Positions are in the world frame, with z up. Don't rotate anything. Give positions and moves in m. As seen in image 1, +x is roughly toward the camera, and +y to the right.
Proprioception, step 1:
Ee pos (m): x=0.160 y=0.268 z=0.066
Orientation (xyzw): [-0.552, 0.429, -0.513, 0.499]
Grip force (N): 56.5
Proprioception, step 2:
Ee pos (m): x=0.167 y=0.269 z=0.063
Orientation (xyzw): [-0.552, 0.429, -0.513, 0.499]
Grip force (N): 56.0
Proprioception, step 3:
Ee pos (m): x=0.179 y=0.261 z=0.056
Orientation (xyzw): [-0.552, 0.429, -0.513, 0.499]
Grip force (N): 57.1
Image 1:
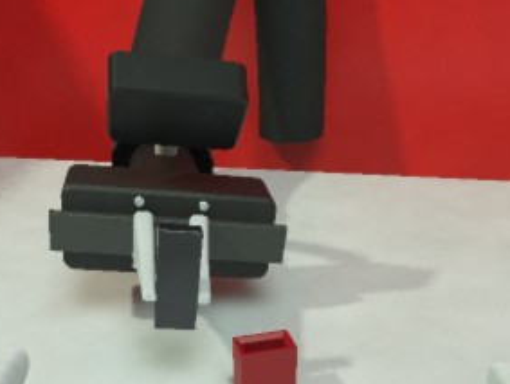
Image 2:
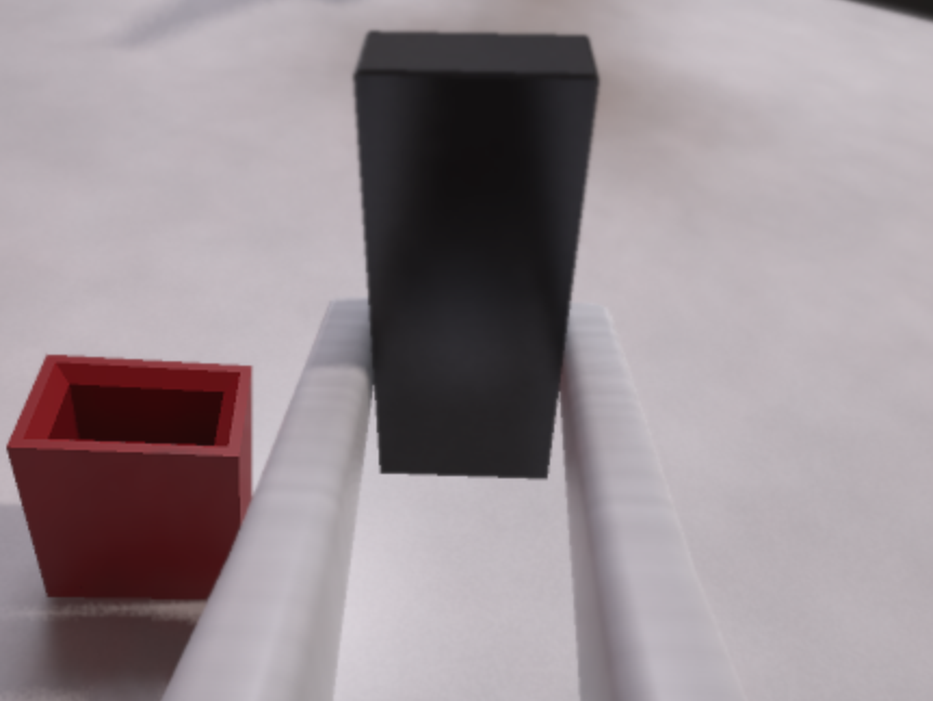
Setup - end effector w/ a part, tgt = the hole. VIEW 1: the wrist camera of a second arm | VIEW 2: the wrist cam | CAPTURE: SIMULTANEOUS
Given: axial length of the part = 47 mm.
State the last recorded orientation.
[-0.552, 0.429, -0.513, 0.499]
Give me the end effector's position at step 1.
x=0.160 y=0.268 z=0.066
